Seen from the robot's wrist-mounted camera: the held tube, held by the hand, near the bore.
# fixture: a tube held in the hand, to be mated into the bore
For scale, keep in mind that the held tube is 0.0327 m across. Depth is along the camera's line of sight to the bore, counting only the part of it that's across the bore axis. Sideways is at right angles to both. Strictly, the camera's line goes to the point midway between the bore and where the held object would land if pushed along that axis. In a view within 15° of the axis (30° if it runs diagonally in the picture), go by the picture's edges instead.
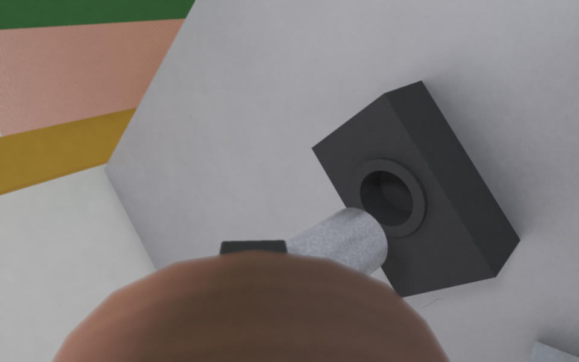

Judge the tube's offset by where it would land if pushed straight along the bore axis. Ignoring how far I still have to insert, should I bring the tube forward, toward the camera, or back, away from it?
I should bring it back.
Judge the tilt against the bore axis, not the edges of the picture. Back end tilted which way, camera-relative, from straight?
Toward the camera.
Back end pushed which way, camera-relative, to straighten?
Away from the camera.
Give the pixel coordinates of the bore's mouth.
(385, 198)
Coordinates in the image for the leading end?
(356, 240)
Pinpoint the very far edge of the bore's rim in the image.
(367, 212)
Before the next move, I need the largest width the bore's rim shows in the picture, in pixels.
60 px
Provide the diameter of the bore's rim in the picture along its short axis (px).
48 px
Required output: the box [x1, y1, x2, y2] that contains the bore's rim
[359, 170, 413, 226]
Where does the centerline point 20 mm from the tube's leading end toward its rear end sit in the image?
(332, 256)
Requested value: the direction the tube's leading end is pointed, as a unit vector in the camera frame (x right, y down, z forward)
[0.66, -0.25, 0.71]
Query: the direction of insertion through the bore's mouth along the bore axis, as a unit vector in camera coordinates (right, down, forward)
[0.67, -0.32, 0.67]
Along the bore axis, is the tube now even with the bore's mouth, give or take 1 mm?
no
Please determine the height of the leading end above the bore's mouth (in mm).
45.9 mm
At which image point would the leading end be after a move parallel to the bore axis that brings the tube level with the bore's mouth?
(402, 205)
